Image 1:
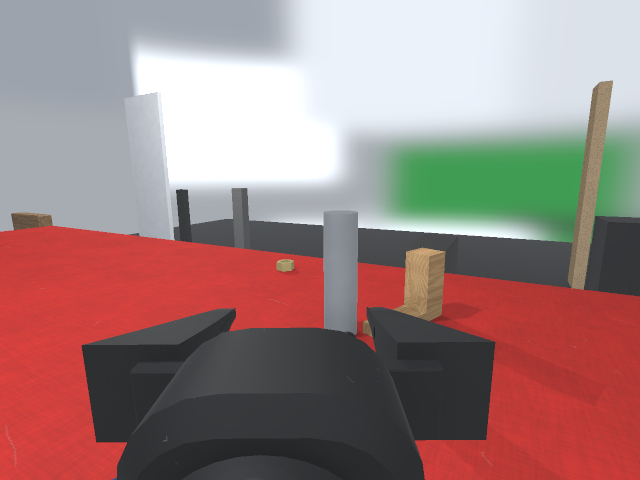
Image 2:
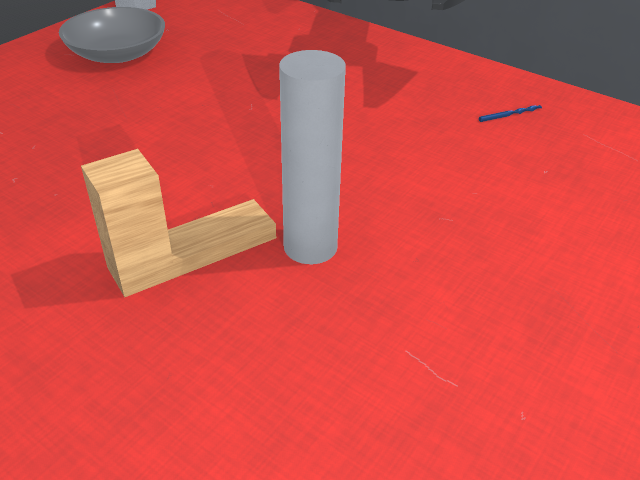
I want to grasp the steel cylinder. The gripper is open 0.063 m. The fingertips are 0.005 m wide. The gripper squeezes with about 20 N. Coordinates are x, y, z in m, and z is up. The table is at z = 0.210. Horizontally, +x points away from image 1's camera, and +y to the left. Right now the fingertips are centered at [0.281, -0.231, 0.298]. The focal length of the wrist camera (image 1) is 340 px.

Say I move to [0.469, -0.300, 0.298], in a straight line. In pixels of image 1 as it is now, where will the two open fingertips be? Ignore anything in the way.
[348, 239] and [409, 238]

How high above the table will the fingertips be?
0.088 m

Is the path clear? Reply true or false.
false

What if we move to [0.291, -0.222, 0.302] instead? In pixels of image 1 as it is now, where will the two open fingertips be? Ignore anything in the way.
[222, 297] and [346, 296]

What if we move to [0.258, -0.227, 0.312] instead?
[209, 302] and [363, 301]

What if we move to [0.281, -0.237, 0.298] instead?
[248, 312] and [379, 311]

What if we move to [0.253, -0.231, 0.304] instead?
[218, 327] and [375, 325]

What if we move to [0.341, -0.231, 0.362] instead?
[253, 177] and [355, 176]

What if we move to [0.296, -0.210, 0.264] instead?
[208, 359] and [323, 358]

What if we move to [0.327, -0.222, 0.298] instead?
[239, 282] and [341, 281]

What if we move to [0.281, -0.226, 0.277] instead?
[227, 352] and [355, 351]
